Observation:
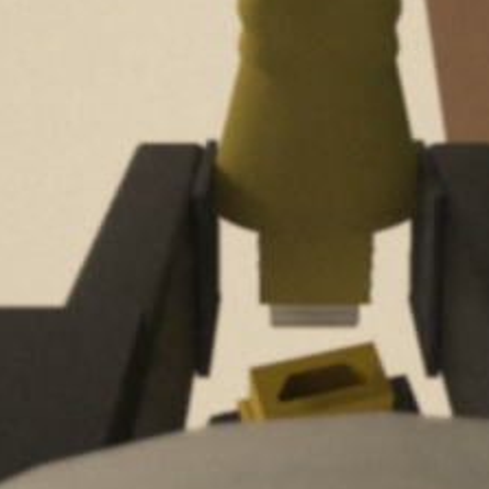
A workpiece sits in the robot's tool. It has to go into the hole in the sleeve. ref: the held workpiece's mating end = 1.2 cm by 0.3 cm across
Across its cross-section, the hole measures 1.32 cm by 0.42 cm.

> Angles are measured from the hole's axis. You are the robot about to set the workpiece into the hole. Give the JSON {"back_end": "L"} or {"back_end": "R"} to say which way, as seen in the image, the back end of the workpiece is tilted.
{"back_end": "L"}

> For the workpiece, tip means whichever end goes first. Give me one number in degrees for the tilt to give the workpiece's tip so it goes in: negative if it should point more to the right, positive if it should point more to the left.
+2°

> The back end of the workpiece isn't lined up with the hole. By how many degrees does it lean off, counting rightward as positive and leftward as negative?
-2°

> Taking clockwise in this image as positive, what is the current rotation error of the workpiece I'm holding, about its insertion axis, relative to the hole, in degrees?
+16°

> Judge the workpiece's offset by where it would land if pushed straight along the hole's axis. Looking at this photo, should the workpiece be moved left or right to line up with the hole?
It should be moved right.

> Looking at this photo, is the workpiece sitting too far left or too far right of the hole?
It's sitting too far left.

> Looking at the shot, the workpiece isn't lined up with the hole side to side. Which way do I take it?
Right

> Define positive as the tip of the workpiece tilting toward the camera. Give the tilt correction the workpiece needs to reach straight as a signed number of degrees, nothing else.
-5

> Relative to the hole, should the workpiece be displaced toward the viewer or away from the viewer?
Toward the viewer
